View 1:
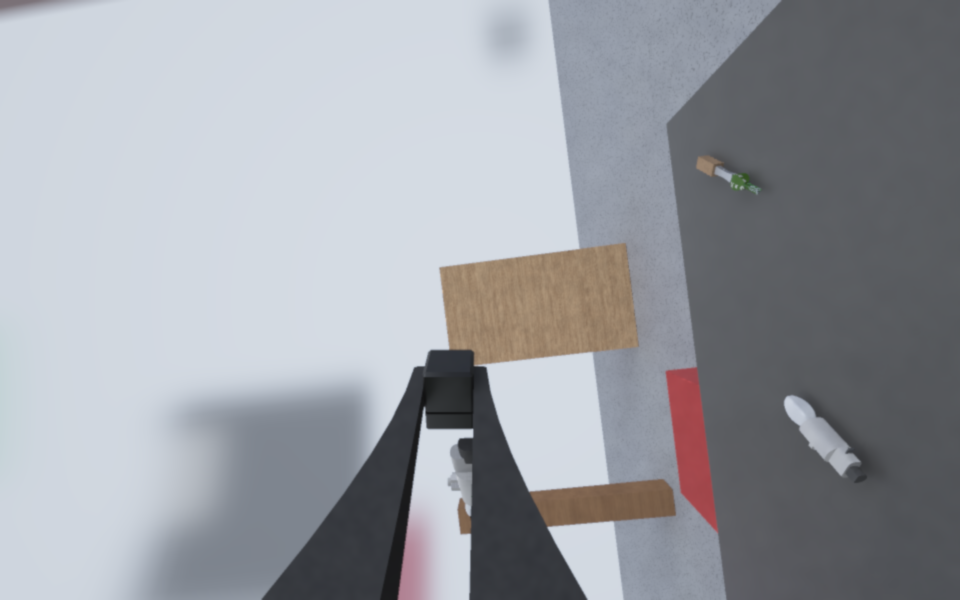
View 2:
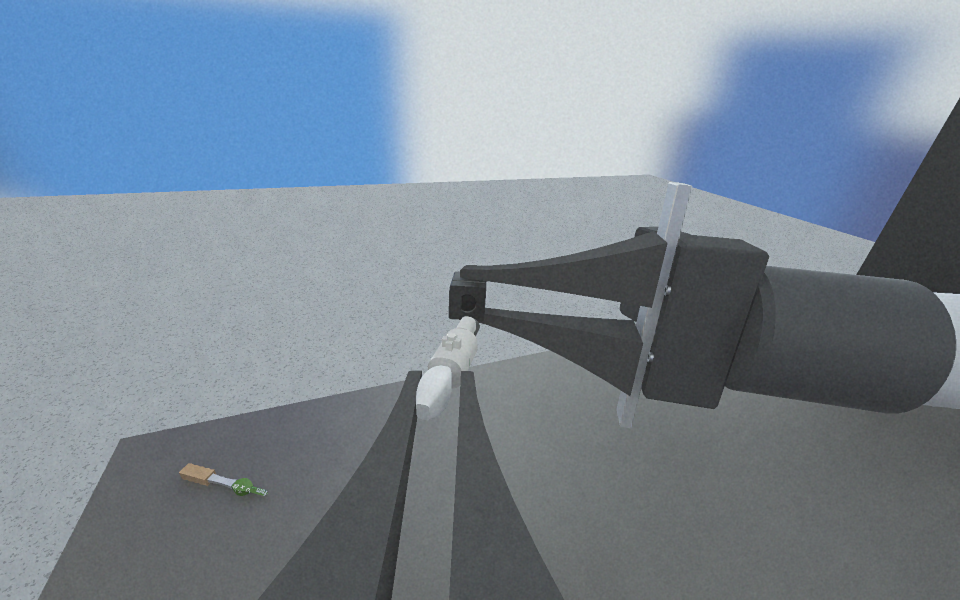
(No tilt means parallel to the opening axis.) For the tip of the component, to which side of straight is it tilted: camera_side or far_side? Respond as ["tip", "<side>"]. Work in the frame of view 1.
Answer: ["tip", "camera_side"]
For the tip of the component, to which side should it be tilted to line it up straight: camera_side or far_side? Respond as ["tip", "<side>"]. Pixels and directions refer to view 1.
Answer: ["tip", "far_side"]
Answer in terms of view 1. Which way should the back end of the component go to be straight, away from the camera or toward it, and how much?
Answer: Toward the camera, 13 degrees.
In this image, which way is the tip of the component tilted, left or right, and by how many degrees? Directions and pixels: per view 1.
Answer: Left, 7 degrees
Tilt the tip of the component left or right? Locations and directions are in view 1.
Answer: Right
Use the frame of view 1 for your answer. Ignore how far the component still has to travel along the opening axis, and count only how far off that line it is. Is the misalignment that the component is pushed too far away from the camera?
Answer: No
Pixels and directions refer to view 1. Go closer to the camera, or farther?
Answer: Farther.
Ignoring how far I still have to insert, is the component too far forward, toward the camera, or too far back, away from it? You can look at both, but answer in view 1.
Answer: It's too far forward.
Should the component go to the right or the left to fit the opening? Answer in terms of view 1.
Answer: It should go to the left.
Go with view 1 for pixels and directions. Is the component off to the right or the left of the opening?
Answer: It's off to the right.
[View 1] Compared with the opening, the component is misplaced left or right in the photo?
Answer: Right
